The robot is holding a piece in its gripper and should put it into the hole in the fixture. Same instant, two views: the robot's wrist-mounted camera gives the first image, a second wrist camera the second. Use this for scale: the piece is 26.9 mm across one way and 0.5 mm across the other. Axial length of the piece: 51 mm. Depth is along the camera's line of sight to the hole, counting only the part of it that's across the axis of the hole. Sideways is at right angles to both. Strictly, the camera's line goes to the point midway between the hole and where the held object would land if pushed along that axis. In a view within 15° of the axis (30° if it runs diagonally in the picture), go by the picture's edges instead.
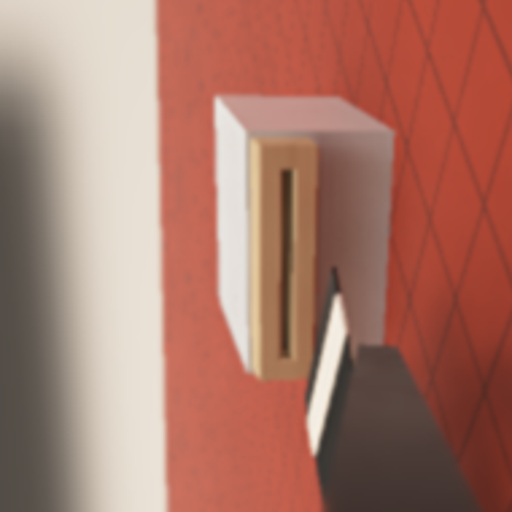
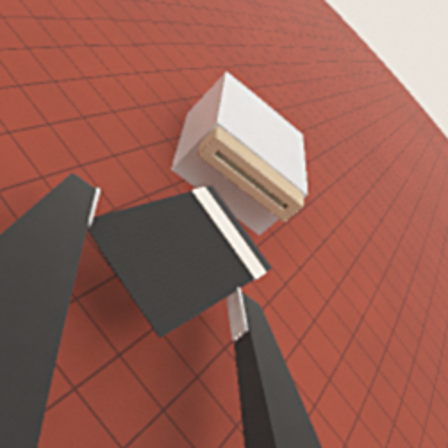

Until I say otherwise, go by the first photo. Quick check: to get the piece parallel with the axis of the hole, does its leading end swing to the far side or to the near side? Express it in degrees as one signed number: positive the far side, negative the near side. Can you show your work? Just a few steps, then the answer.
Leading end at [318, 337]
10 mm back along its center line: [329, 401]
If it were straight, that would be at [334, 364]
The difference has a component of 34.5 px to the far side
At about 7.44 px/mm, that's 34.5 / 7.44 = 4.6 mm
Its tail end leans asin(4.6 / 10) = 27° that way, so its leading end points to the near side
=> 27

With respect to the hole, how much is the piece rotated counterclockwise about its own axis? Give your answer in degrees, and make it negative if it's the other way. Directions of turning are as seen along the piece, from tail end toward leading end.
-1

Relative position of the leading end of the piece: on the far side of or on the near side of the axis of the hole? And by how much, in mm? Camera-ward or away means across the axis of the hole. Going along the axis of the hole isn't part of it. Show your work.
The first photo: leading end at [318, 337], hole at [287, 268]
The second photo: leading end at [241, 226], hole at [251, 181]
Let g be the gap along the axis, d the offset away from the first photo's camera, and s the offset to the right in the first photo
s ≈ -1.2 mm
In the first photo it looks 9.4 mm out along the axis: 0.31 g + 0.95 d + 0.01 s = 9.4
In the second photo it looks 11.9 mm out along the axis: 0.54 g - 0.12 d + 0.83 s = 11.9
Solving: g = 24.3 mm, d = 2.0 mm
=> far side, 2.0 mm

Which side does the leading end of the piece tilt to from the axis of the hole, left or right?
right

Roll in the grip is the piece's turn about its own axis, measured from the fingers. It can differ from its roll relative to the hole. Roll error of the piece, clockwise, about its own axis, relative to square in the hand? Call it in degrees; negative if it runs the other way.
0
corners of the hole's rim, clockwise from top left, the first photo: [282, 170], [294, 170], [292, 358], [281, 359]
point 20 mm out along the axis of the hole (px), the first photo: [312, 309]
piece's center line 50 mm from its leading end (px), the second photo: [121, 277]
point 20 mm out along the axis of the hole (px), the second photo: [249, 221]
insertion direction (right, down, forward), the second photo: [0.17, -0.60, 0.78]
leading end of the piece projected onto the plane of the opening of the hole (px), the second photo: [245, 176]
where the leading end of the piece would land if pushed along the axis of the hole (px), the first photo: [287, 284]

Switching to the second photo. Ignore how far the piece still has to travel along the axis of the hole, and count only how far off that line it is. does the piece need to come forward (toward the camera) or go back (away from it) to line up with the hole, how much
back, 1.5 mm

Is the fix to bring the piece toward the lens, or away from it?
Away from the lens, 1.5 mm.
